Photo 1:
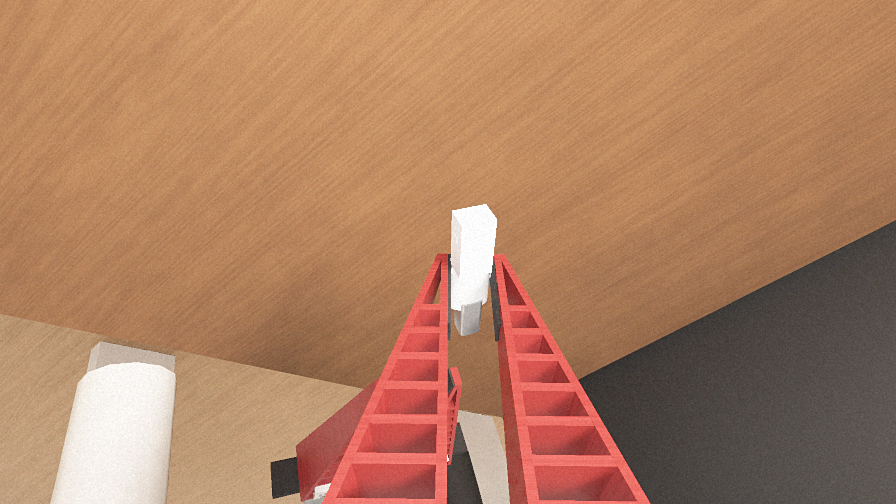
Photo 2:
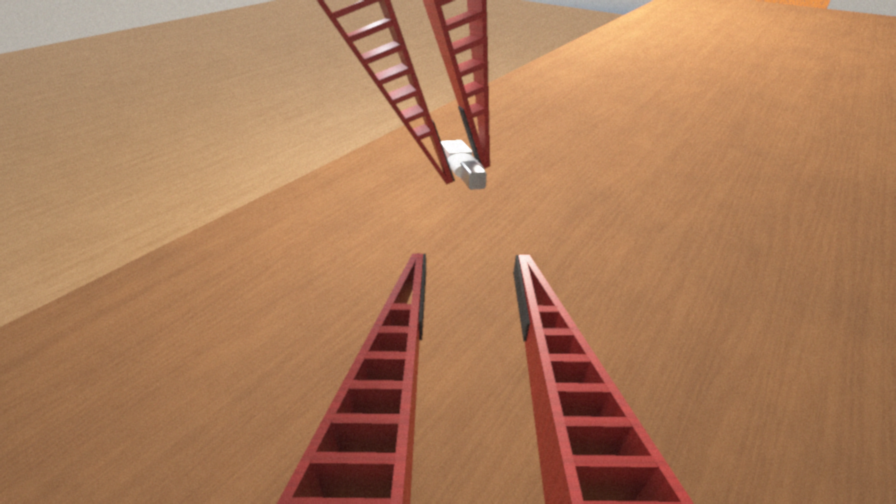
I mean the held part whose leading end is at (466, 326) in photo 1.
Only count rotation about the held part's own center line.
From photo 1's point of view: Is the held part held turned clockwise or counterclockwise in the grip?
counterclockwise
